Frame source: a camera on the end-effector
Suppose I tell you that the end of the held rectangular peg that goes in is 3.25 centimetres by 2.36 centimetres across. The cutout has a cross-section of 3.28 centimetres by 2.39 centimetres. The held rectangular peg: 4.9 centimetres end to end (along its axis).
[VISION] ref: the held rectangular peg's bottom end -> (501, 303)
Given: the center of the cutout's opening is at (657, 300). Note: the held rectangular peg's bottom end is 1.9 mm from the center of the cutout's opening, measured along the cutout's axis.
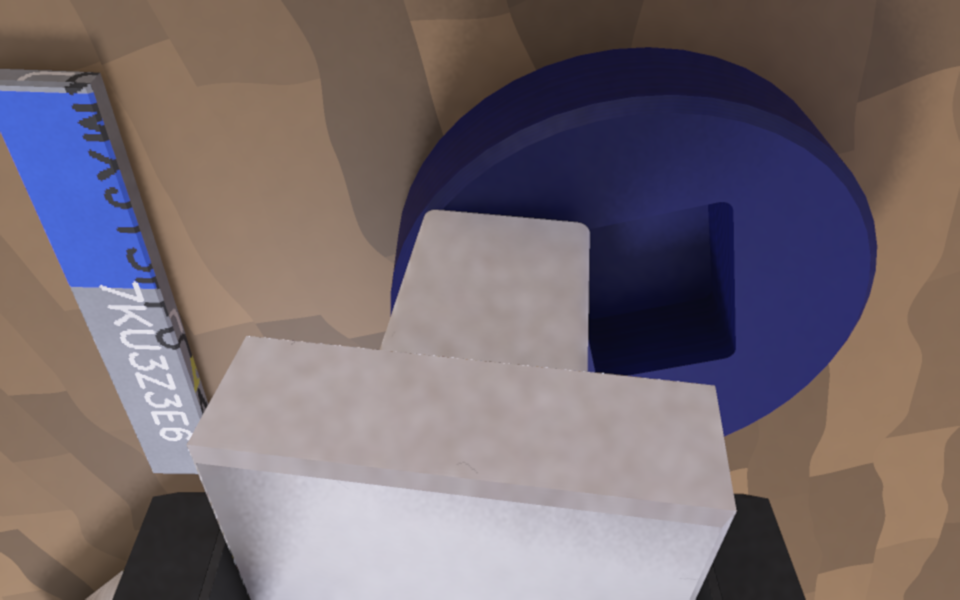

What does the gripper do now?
Swing the held rectangular peg's tail end 8 deg right and 2 deg farther from the camera, pivoting on its tip. Twist it 15 deg counterclockwise, as seen from its tail end. Move the held rectangular peg 23.9 mm right and 6.7 mm farther from the camera. Then push it straight in.

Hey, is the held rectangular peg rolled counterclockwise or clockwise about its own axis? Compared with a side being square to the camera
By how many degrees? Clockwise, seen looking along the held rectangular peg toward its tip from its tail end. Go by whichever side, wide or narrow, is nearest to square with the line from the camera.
counterclockwise, 4 deg
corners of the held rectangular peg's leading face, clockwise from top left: (423, 208), (591, 223), (567, 383), (429, 368)
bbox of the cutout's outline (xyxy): [565, 199, 736, 381]
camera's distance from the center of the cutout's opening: 11.4 cm
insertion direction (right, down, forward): [-0.01, -0.66, 0.75]
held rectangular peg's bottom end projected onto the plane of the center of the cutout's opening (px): (501, 296)
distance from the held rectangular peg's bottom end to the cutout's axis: 24.8 mm
